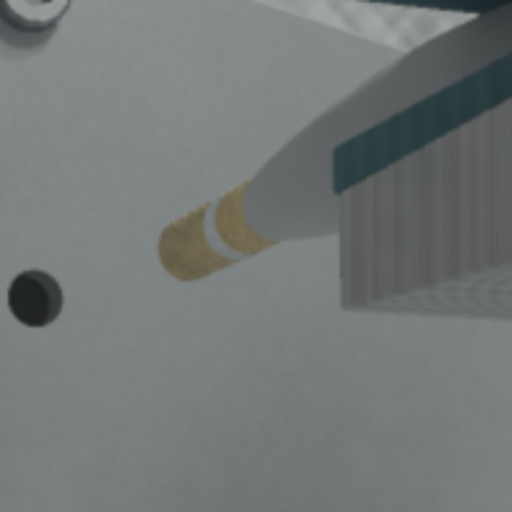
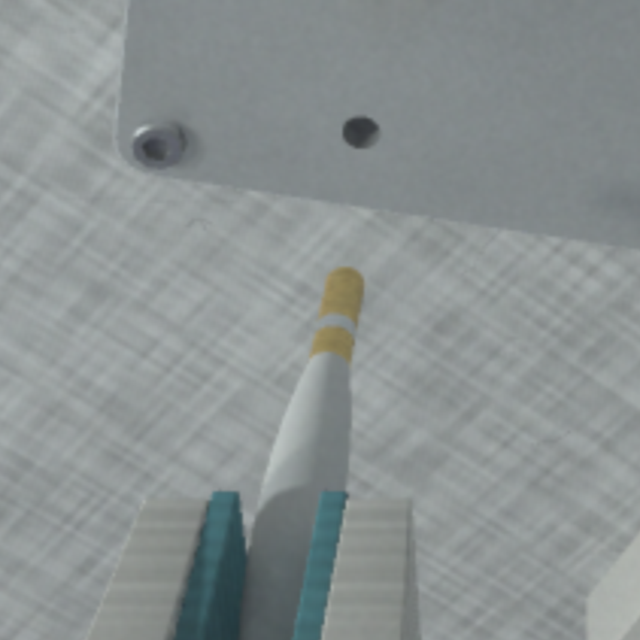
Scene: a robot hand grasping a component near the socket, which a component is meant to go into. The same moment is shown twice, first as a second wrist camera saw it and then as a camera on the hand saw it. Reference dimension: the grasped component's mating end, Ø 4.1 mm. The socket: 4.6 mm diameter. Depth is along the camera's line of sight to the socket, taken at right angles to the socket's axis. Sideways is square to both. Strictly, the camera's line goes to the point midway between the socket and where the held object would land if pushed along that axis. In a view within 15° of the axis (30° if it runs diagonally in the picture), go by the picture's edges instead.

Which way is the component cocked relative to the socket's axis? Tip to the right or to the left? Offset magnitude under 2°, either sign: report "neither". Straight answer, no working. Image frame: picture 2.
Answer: neither

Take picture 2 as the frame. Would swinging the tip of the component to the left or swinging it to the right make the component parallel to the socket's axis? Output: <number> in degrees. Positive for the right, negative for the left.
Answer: -1

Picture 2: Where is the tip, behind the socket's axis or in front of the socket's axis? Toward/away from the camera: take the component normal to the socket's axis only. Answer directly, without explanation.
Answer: in front

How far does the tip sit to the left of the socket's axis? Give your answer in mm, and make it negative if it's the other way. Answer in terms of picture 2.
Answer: -1.0

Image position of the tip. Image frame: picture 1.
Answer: (186, 250)

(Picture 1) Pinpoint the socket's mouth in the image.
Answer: (35, 298)

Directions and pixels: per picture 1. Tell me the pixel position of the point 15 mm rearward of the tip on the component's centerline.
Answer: (284, 201)

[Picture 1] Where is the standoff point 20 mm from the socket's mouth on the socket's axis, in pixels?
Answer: (123, 256)

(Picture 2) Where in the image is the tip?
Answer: (345, 281)

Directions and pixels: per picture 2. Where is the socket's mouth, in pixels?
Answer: (361, 132)

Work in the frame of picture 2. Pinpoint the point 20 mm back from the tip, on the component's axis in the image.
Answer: (319, 413)

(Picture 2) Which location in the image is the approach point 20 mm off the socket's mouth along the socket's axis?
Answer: (344, 232)

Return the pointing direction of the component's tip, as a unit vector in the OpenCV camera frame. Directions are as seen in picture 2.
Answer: [0.00, -0.46, 0.89]

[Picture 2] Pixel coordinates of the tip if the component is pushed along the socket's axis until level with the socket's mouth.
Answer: (370, 127)

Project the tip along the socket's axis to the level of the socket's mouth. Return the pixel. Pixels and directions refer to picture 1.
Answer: (44, 314)

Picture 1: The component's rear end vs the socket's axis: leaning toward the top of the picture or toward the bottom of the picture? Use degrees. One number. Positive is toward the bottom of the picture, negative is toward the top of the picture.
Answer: -1

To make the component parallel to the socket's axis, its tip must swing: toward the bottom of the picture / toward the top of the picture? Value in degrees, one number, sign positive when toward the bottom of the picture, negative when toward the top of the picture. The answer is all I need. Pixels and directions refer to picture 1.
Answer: -1

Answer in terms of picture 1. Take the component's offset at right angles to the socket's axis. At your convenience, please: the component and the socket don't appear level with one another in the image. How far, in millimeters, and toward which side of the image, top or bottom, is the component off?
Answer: Toward the bottom, 1.4 mm

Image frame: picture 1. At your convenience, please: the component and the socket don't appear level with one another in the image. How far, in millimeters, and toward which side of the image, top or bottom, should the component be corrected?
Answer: Toward the top, 1.4 mm
